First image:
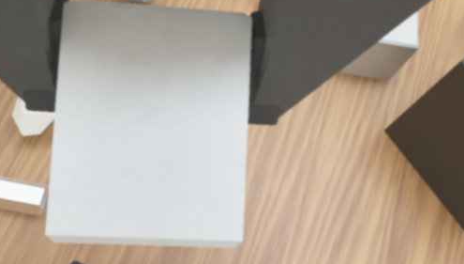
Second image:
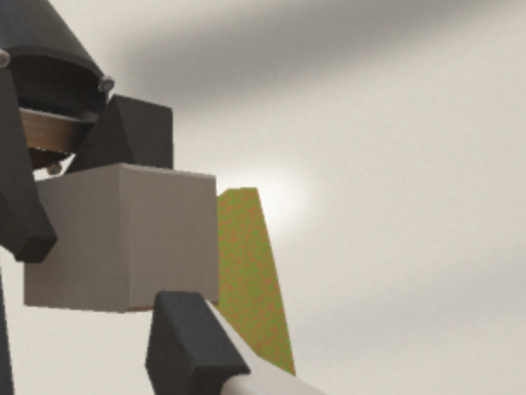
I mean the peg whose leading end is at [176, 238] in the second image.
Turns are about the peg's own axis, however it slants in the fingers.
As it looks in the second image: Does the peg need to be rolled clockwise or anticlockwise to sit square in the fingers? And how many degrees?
Clockwise, 1.9°

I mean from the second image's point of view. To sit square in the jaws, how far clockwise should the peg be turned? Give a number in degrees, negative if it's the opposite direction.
1.9

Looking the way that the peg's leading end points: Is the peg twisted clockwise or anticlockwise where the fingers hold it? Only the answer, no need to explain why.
Clockwise
